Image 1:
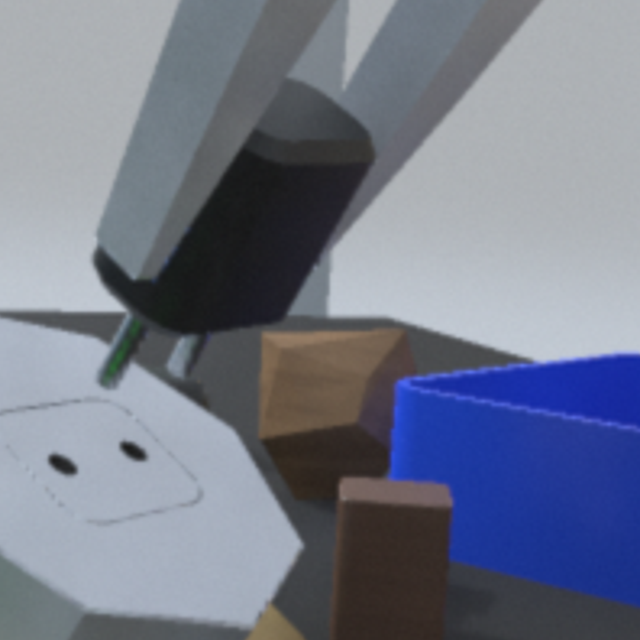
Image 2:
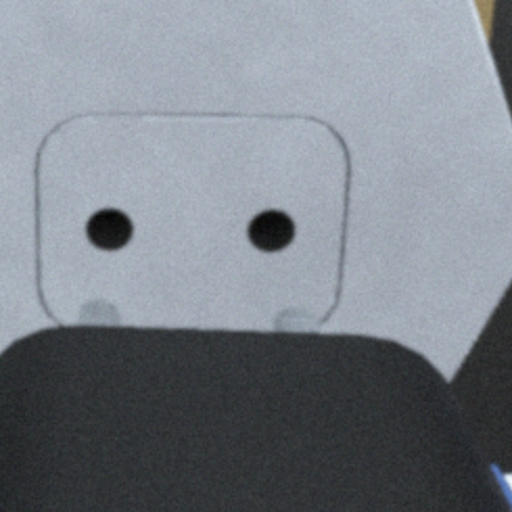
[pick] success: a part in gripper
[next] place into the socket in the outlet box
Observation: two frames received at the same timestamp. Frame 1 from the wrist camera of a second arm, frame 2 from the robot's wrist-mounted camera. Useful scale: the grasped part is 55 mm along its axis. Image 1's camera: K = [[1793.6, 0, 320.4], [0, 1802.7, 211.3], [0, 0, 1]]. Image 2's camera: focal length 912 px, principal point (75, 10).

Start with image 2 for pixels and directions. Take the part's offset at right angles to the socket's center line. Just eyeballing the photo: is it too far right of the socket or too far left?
It's too far left.

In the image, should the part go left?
No

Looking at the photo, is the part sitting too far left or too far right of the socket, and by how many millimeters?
Too far left, 1.2 mm

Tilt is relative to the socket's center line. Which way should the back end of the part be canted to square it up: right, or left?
It should be canted right.
